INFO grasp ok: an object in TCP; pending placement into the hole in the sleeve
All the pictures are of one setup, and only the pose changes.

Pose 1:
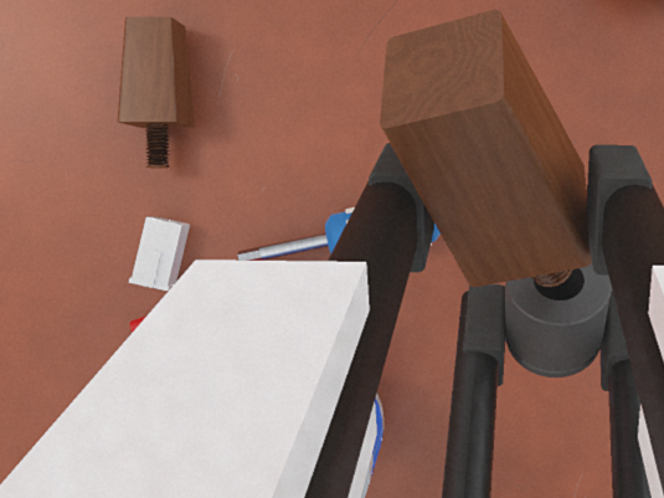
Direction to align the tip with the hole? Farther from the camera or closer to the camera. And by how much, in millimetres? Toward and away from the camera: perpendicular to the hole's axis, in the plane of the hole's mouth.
farther, 1 mm
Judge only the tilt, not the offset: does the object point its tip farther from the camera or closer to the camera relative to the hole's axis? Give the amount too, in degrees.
farther, 8.5 deg
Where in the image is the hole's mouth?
x=558, y=279
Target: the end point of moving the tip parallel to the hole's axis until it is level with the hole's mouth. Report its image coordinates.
x=550, y=281
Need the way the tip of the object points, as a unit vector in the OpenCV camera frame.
[0.31, 0.54, 0.78]

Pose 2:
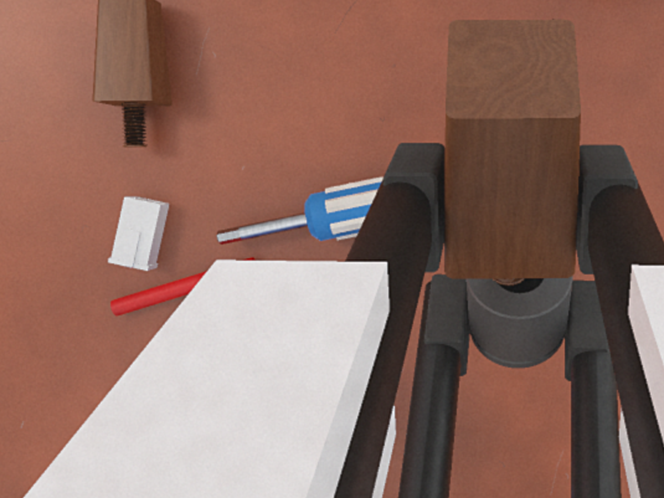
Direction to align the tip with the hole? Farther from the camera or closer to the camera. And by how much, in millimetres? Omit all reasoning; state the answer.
0 mm
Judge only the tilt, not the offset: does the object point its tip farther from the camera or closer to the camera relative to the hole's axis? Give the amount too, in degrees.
farther, 6.5 deg
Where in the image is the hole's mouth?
x=519, y=271
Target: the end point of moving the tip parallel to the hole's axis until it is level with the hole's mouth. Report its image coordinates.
x=508, y=270
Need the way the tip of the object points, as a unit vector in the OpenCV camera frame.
[-0.01, 0.53, 0.85]

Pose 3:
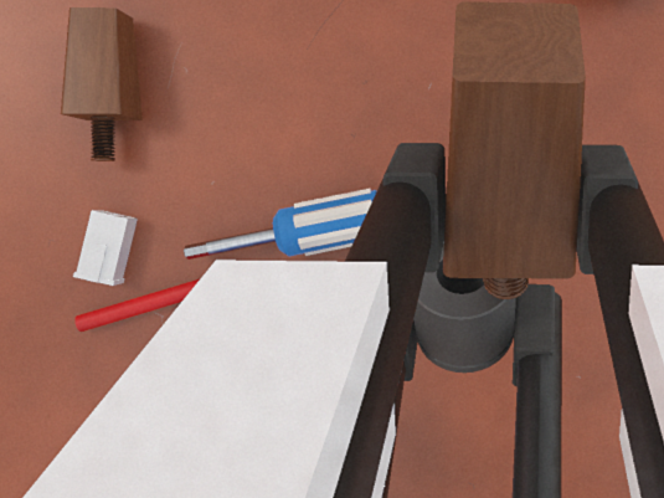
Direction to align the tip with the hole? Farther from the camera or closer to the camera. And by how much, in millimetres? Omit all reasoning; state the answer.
farther, 3 mm
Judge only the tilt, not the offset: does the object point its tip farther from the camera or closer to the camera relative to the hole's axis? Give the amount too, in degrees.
farther, 0.3 deg
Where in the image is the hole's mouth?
x=462, y=272
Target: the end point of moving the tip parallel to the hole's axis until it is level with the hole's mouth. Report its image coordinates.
x=505, y=283
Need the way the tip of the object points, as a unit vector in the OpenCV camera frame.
[-0.03, 0.65, 0.76]

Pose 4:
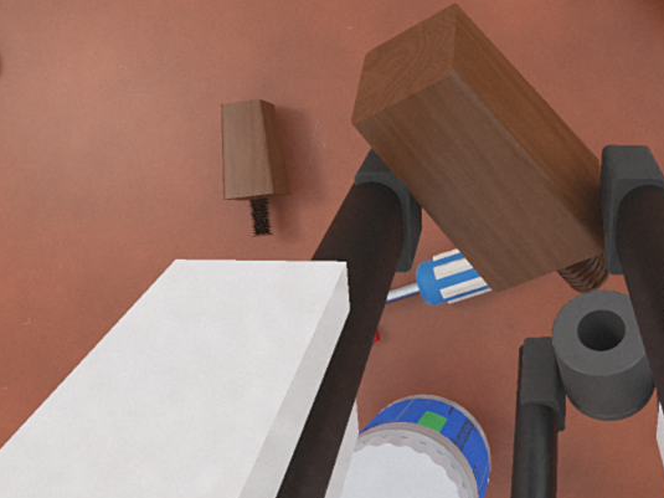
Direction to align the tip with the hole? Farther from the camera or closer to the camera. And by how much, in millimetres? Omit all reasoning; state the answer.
farther, 2 mm
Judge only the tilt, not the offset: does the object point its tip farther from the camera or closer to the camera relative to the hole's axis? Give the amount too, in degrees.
closer, 3.1 deg
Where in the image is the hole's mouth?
x=601, y=330
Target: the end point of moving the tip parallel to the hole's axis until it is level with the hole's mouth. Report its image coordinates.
x=601, y=337
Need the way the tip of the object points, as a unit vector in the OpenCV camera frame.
[0.53, 0.58, 0.61]
